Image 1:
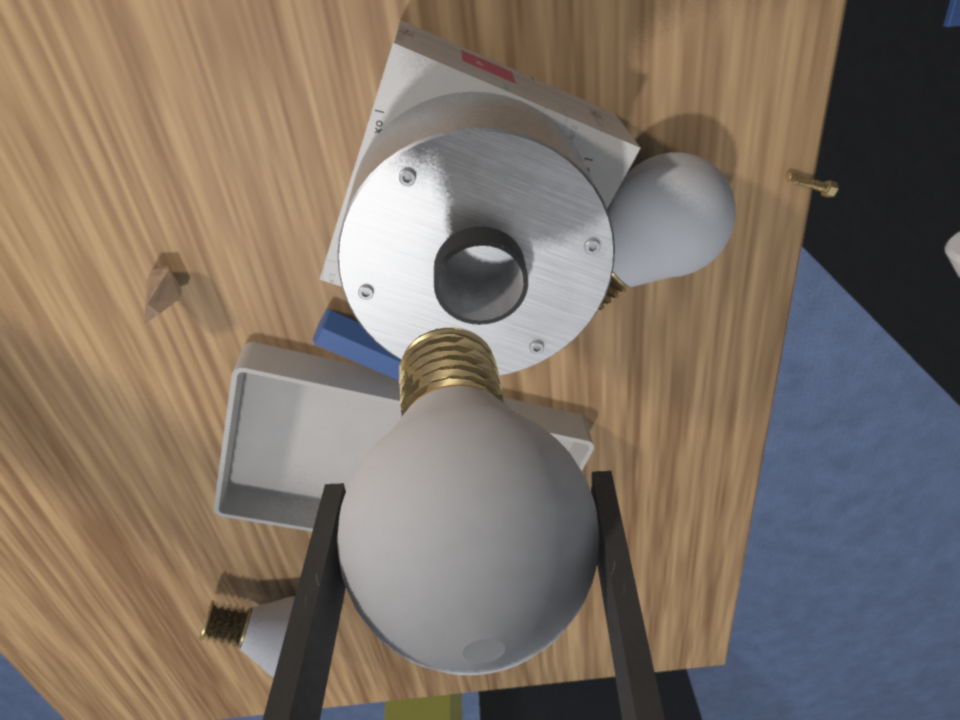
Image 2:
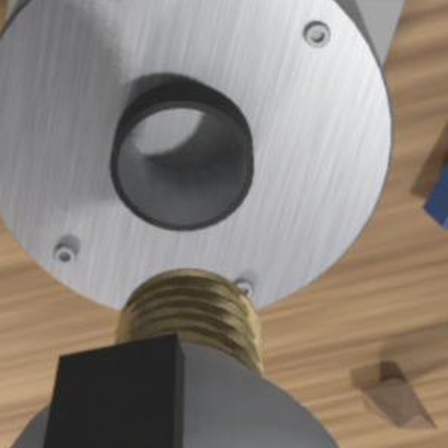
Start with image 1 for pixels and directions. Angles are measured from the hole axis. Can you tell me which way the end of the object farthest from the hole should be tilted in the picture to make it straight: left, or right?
Left
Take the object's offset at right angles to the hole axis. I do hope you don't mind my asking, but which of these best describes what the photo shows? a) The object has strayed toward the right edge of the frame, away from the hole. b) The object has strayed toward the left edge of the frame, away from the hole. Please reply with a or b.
b
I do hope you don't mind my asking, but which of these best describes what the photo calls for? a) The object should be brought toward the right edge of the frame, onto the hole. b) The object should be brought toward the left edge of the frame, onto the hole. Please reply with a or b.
a
